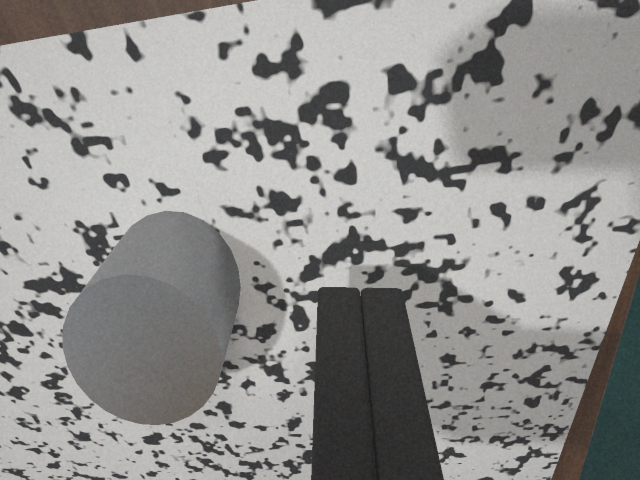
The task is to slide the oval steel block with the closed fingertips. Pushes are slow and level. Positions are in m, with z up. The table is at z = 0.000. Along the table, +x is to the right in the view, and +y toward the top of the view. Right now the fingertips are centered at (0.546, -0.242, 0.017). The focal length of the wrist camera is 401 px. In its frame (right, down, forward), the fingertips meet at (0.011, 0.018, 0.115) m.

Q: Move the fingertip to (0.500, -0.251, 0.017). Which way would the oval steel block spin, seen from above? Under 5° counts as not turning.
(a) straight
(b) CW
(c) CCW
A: a

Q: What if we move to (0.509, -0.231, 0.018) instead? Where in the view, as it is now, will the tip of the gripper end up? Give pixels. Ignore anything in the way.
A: (223, 276)
